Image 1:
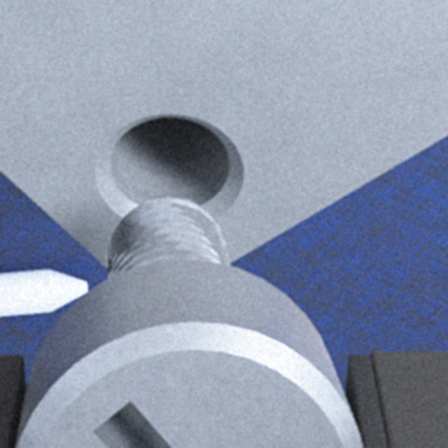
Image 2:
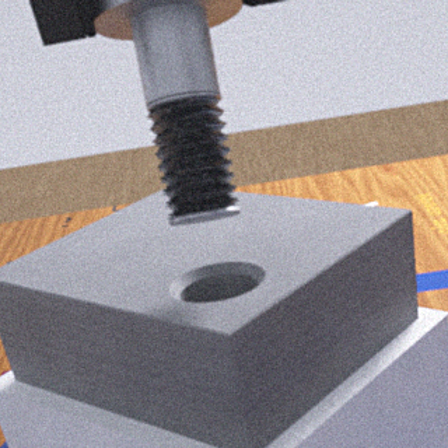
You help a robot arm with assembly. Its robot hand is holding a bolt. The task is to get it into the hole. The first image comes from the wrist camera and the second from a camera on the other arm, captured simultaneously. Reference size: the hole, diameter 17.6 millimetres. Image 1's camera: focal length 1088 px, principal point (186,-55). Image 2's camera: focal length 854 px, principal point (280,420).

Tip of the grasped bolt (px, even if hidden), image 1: (167,252)
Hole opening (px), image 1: (169,174)
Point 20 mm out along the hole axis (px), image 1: (167,275)
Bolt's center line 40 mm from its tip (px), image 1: (182,409)
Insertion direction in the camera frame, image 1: [0.00, -0.46, 0.89]
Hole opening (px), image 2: (217,281)
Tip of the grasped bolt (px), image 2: (205,219)
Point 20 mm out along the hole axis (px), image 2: (199,192)
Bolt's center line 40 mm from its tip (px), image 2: (168,18)
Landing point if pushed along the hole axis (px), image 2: (217,283)
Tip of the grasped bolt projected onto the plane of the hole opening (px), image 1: (168,181)

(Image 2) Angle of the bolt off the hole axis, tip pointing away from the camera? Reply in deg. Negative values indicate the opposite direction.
-21.8

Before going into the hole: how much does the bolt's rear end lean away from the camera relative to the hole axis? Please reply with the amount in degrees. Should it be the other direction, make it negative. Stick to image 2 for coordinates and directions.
21.8

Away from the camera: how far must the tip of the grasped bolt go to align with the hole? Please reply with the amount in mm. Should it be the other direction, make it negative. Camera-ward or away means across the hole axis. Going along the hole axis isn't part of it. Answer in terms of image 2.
1
